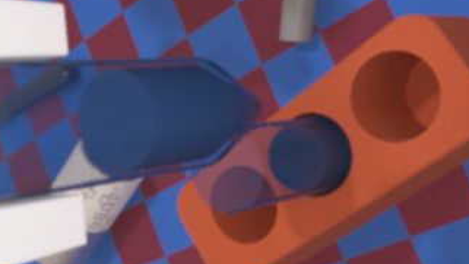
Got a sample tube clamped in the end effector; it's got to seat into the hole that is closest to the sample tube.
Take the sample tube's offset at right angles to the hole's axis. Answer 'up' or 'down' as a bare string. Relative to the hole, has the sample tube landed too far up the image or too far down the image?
up
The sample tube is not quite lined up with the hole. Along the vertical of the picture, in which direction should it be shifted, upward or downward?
Downward
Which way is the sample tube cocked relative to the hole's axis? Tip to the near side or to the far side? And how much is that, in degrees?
0 degrees
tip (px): [251, 107]
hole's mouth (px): [393, 96]
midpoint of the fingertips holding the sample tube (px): [36, 128]
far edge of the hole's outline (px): [350, 101]
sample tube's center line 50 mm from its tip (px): [112, 121]
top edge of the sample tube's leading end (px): [250, 94]
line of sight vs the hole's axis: 25 degrees
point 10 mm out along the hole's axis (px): [378, 98]
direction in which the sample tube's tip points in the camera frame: [0.73, -0.10, 0.67]
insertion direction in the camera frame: [0.73, -0.10, 0.67]
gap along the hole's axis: 76.5 mm
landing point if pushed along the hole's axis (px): [393, 93]
